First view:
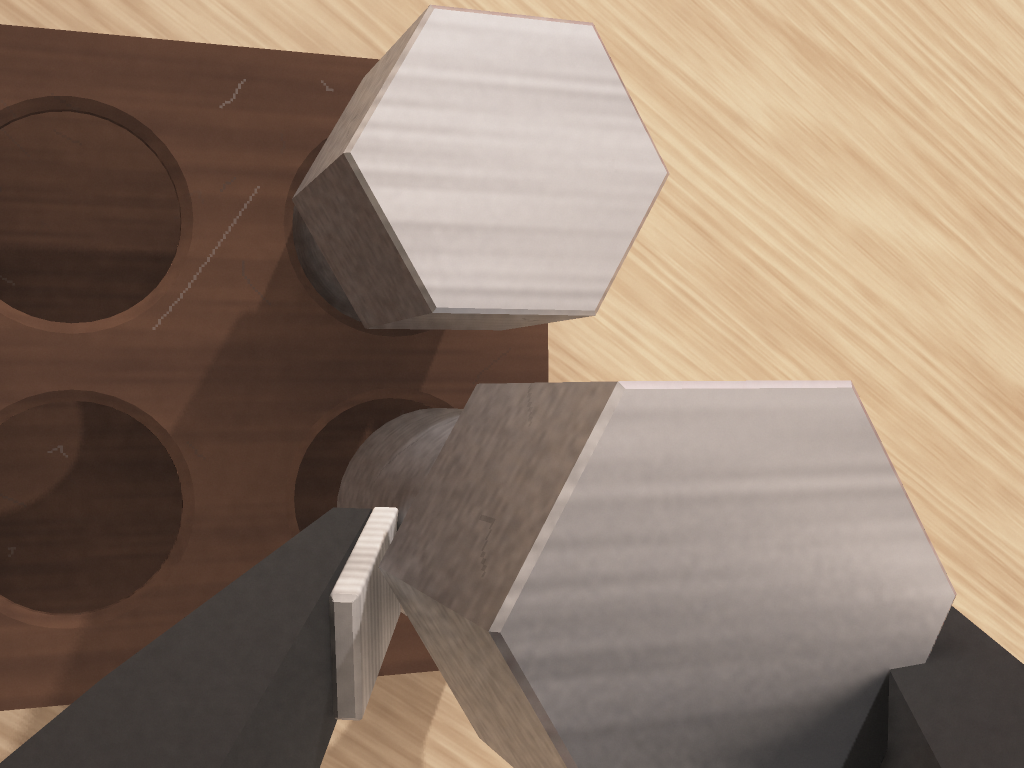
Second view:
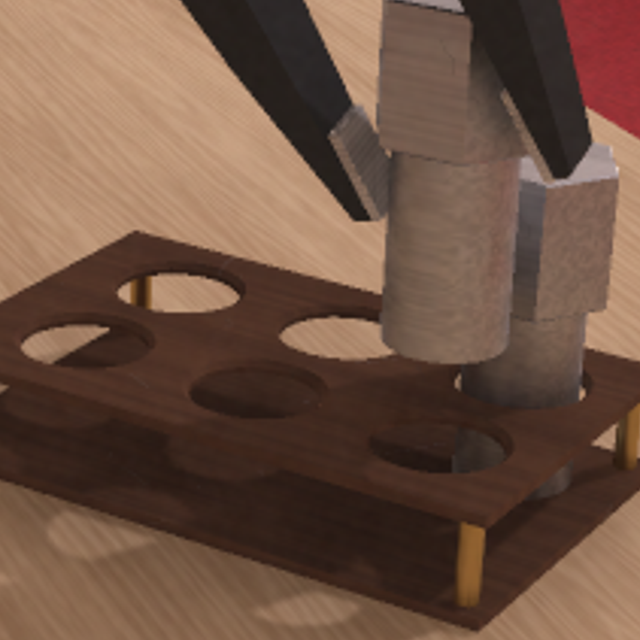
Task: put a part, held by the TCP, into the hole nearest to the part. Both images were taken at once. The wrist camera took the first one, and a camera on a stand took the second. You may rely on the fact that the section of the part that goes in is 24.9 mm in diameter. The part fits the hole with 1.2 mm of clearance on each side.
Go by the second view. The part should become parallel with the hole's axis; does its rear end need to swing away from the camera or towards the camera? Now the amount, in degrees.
0 degrees
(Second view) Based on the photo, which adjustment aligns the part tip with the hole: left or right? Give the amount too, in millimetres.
right, 0.3 mm
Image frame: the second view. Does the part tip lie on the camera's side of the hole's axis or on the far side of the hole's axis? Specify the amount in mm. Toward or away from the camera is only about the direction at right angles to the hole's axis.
far side, 0.2 mm
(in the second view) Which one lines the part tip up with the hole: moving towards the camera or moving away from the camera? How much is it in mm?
towards, 0.2 mm
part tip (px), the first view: (437, 510)
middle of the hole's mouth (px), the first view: (394, 496)
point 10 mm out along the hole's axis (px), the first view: (413, 502)
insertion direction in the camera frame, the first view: [-0.35, 0.01, 0.94]
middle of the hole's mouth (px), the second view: (437, 440)
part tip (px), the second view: (444, 338)
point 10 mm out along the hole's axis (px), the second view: (441, 394)
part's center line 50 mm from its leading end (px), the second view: (460, 94)
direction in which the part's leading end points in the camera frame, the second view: [-0.02, 0.93, 0.37]
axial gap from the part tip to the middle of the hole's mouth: 21.9 mm
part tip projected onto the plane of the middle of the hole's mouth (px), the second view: (436, 439)
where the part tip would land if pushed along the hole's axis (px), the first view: (392, 496)
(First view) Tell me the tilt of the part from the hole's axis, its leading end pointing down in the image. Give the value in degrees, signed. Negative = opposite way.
0
